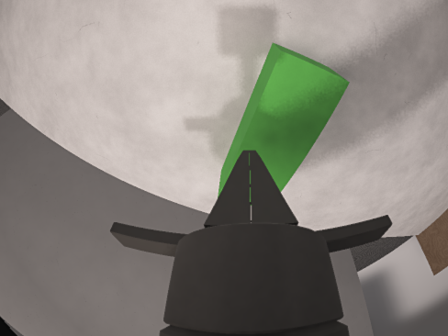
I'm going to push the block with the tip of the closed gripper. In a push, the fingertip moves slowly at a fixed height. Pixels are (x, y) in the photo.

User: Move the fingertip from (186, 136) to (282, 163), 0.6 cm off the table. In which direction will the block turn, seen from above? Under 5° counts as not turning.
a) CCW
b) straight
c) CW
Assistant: a
